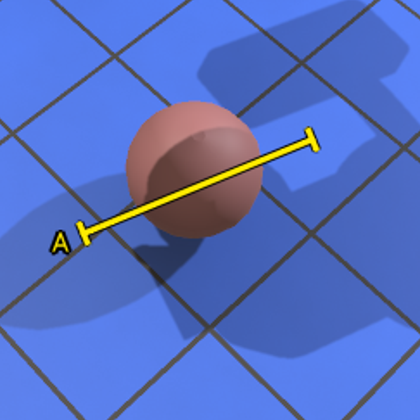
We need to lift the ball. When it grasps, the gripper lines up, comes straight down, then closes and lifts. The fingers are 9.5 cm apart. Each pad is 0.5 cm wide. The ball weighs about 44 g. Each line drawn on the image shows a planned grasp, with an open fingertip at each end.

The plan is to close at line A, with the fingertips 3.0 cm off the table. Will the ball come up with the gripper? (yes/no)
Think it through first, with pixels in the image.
Open fingertips: (83, 233) and (312, 139)
Way in: clear.
The fingers overlap it by 2.0 cm from their tips.
Width at the pads: 4.7 cm
Once gripped, the pads press on it about 20° from head-on.
Weight: about 44 g
Center of mass: (193, 169), 0.9 cm horizontally from the middle of where it's gripped
The pads can hold that.
Answer: yes
